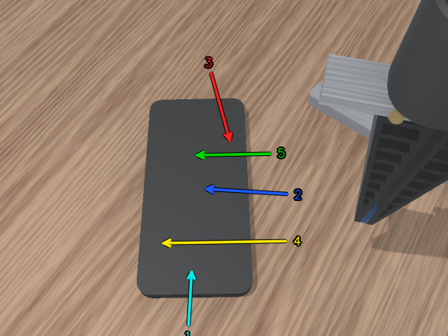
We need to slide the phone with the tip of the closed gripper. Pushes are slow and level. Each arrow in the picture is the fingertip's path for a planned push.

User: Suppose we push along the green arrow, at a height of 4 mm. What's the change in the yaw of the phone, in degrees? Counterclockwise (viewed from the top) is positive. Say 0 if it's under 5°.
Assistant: 24
